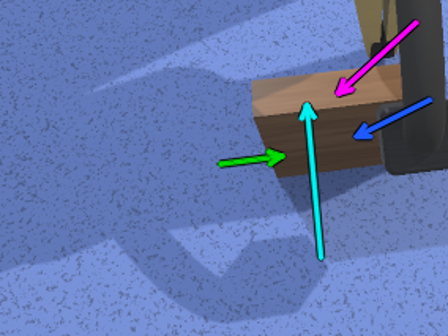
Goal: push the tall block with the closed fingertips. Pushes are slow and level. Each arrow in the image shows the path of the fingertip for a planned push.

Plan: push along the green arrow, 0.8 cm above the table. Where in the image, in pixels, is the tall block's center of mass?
(338, 125)

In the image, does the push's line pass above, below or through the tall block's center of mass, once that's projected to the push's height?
Through it

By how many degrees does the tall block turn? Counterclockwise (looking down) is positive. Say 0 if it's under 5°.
0
